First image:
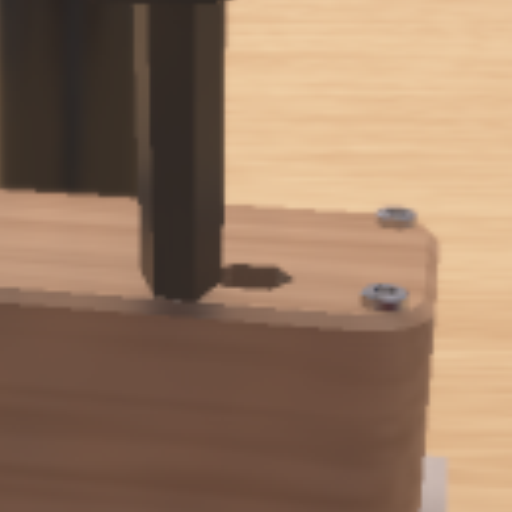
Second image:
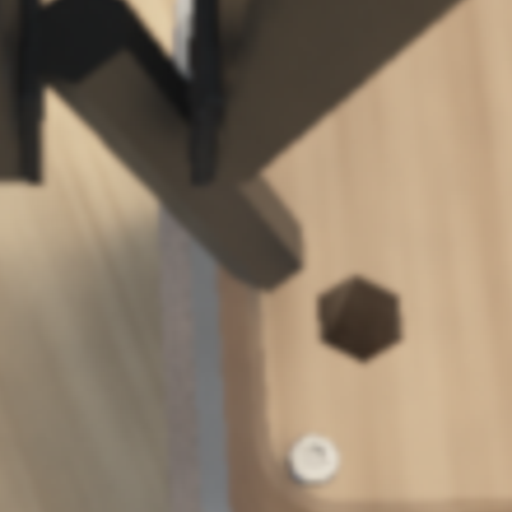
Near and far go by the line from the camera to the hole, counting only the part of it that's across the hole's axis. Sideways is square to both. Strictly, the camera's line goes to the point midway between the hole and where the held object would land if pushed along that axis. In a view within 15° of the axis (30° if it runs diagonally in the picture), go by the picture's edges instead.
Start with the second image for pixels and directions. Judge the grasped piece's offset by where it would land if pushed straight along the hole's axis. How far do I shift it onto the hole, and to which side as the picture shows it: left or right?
11 mm to the right
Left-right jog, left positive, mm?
-11 mm
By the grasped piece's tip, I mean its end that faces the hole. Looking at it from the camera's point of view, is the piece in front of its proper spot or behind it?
behind
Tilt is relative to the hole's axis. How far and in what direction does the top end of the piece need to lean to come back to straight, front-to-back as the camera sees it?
10° away from the camera
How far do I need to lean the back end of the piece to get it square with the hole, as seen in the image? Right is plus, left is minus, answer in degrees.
19°
